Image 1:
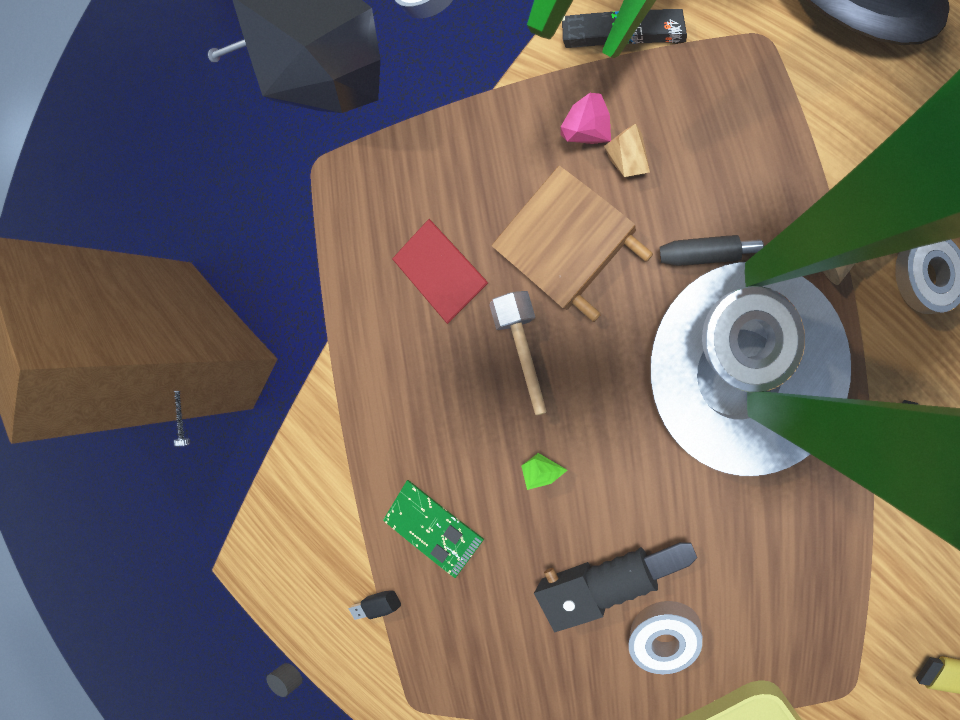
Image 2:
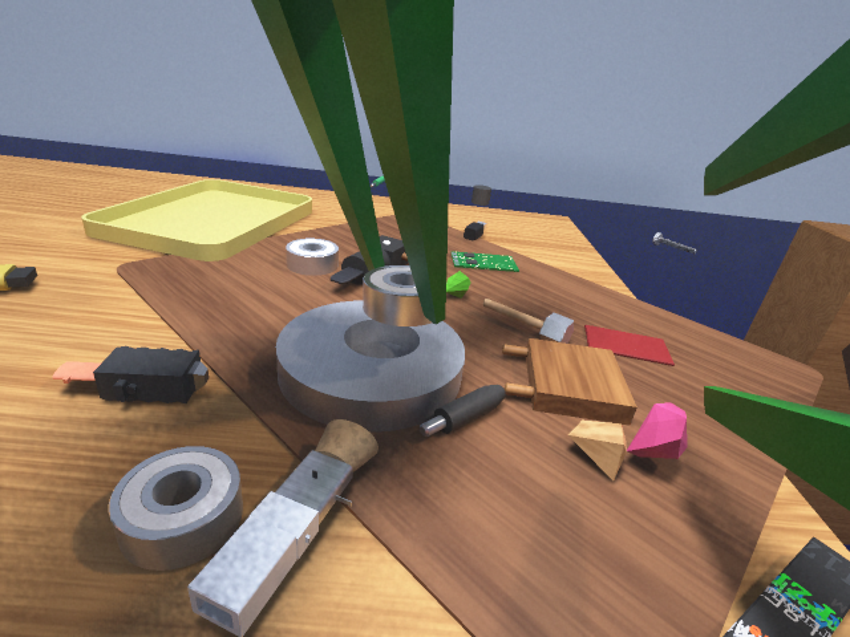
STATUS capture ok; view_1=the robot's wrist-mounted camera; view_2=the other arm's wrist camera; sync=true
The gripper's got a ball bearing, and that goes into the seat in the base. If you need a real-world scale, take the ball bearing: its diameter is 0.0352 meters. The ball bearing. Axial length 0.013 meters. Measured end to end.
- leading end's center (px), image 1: [749, 338]
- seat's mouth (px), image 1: [740, 374]
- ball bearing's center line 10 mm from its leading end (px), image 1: [754, 339]
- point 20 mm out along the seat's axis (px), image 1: [749, 377]
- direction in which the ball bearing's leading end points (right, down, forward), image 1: [0.33, -0.09, 0.94]
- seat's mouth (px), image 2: [382, 337]
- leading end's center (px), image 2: [403, 308]
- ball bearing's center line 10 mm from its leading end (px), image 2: [404, 286]
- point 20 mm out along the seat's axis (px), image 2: [384, 300]
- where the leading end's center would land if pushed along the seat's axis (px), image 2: [399, 351]
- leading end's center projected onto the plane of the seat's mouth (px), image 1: [739, 339]

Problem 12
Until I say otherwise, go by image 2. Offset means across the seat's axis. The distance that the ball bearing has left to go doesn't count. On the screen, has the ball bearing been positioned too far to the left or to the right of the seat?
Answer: It has been positioned too far to the right.

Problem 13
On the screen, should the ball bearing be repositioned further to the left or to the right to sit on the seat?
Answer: It should be repositioned further to the left.

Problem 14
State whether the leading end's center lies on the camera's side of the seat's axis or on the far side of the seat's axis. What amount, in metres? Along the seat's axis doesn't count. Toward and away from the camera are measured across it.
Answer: 0.011 m to the camera's side

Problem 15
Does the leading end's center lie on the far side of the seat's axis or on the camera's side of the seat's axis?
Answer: camera's side

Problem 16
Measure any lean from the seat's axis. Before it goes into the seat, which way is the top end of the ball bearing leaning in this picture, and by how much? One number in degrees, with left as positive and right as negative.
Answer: 2°

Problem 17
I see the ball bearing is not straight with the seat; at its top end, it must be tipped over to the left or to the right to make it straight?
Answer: It must be tipped to the right.

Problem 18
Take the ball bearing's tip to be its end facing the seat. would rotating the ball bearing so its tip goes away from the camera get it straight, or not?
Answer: yes

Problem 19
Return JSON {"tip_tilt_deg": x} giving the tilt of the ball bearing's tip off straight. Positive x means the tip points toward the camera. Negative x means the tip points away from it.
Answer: {"tip_tilt_deg": 2}
